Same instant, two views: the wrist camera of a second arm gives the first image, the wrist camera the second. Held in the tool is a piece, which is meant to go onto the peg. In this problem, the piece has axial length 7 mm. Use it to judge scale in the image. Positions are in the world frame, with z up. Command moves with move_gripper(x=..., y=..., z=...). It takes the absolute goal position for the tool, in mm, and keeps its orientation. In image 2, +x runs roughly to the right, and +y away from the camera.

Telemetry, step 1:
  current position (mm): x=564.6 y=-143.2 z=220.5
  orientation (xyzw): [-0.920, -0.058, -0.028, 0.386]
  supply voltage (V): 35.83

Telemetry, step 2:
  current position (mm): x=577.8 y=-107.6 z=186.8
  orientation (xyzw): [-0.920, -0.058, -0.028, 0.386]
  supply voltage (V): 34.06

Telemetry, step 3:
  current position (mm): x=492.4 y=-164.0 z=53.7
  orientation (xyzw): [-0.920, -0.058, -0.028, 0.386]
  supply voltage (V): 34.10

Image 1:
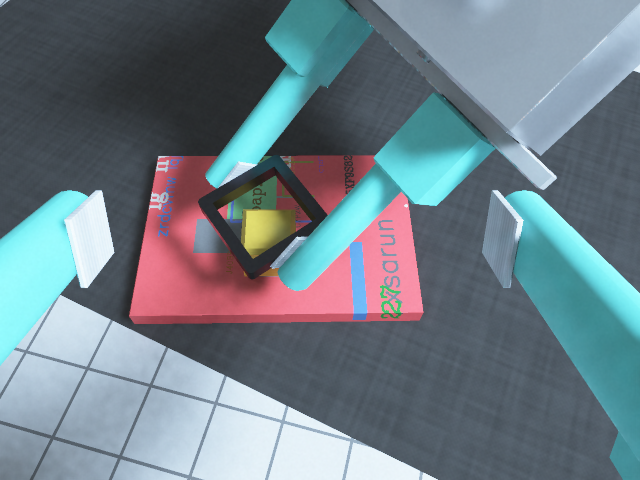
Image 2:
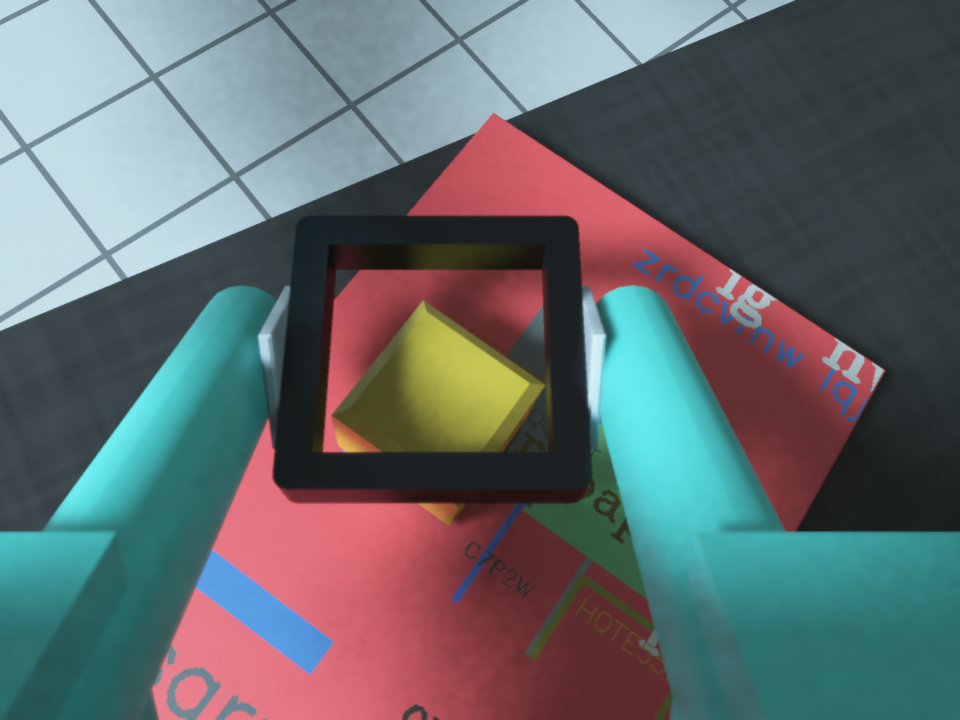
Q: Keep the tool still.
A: move_gripper(x=492.4, y=-164.0, z=53.7)
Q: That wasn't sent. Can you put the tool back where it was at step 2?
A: move_gripper(x=577.8, y=-107.6, z=186.8)
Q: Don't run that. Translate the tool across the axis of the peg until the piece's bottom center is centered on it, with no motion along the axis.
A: move_gripper(x=493.7, y=-165.3, z=53.7)
